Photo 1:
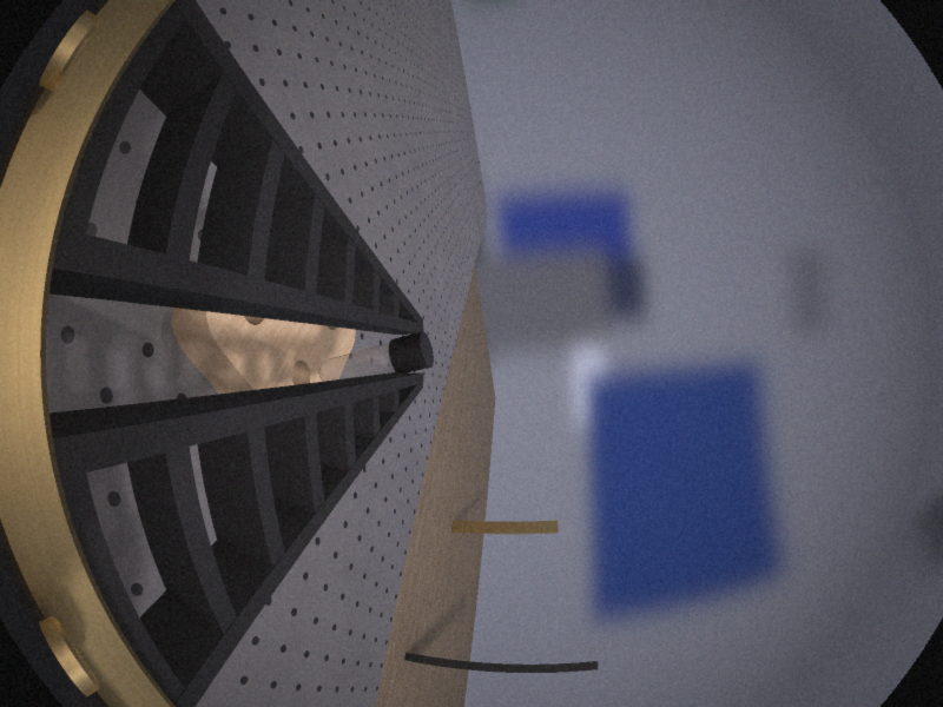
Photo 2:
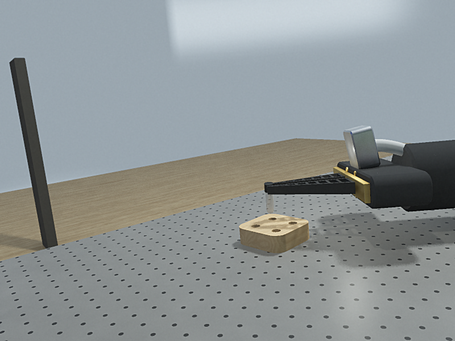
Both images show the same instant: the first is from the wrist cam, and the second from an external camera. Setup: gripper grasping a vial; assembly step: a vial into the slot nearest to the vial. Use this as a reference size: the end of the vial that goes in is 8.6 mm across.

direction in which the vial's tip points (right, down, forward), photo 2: [0.09, 0.94, 0.34]
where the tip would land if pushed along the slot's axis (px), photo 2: (270, 219)
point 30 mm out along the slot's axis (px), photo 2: (270, 193)
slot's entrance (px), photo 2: (272, 218)
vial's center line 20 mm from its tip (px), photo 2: (269, 196)

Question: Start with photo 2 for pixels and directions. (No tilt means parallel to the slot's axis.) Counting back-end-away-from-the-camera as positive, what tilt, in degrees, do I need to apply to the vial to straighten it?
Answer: 9 degrees

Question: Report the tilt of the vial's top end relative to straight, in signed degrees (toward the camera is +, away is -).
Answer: +9°
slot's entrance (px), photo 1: (301, 375)
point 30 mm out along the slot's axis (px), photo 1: (382, 372)
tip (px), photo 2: (270, 212)
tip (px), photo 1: (321, 374)
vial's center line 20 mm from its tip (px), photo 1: (375, 361)
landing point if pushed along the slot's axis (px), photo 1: (304, 375)
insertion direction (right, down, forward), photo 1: [-0.98, 0.06, 0.18]
